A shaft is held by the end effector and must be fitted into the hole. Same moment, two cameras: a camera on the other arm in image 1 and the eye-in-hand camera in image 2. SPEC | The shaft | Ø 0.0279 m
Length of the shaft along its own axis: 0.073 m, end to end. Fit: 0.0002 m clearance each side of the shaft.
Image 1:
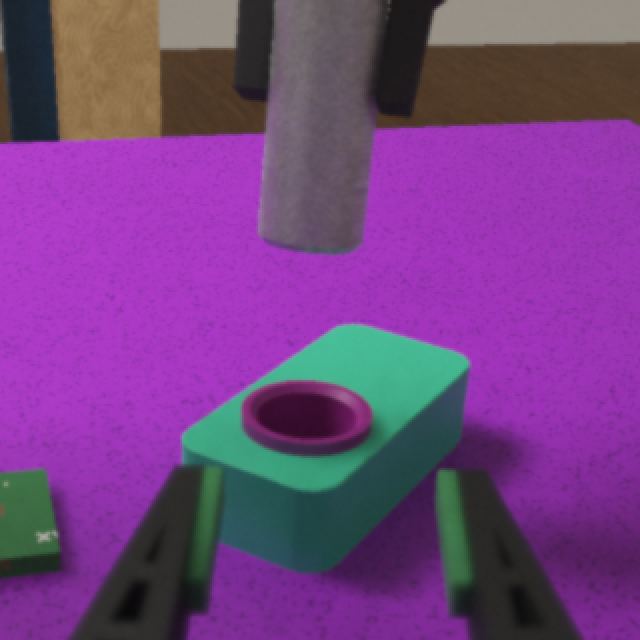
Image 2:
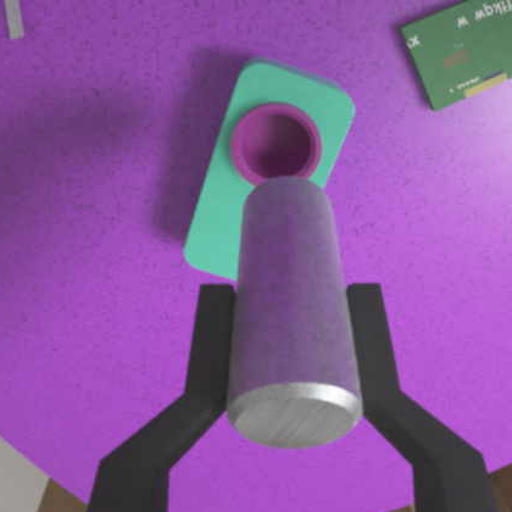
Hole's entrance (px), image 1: (307, 410)
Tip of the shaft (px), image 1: (309, 245)
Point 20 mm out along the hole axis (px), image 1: (310, 345)
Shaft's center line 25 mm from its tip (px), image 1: (318, 148)
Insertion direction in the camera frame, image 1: [-0.06, 0.84, 0.53]
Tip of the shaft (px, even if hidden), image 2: (287, 210)
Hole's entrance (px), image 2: (276, 149)
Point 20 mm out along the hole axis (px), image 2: (277, 165)
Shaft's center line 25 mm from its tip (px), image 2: (289, 264)
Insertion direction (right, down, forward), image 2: [0.00, -0.44, 0.90]
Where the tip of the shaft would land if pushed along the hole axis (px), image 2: (282, 161)
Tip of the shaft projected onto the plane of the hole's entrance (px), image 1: (302, 399)
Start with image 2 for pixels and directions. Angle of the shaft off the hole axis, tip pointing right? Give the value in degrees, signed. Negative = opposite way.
1
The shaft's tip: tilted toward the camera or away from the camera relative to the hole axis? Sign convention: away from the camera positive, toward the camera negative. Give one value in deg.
-11
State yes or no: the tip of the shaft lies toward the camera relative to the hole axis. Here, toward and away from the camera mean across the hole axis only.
No
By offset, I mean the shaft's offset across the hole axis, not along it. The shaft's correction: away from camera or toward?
Toward the camera.
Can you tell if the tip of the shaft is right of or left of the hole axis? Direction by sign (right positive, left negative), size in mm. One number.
2.2
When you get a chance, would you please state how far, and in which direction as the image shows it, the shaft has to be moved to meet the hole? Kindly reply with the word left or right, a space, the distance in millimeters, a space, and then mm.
left 2.2 mm
